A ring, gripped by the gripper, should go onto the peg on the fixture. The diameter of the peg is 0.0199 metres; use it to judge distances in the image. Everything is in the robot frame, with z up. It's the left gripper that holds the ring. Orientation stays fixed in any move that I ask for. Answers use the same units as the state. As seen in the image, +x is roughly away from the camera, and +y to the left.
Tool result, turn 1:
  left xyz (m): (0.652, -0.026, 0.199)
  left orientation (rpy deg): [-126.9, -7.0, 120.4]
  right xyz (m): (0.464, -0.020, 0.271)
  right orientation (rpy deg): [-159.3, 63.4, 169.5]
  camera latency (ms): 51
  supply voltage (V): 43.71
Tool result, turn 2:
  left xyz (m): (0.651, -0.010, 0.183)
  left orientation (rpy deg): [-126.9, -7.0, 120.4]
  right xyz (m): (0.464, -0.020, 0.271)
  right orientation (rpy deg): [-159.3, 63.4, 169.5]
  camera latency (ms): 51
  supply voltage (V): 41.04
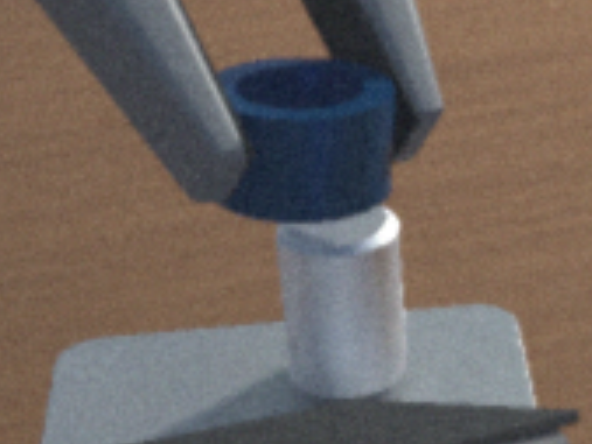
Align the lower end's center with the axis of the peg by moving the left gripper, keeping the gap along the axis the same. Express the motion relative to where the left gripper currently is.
(0.003, -0.005, 0.000)
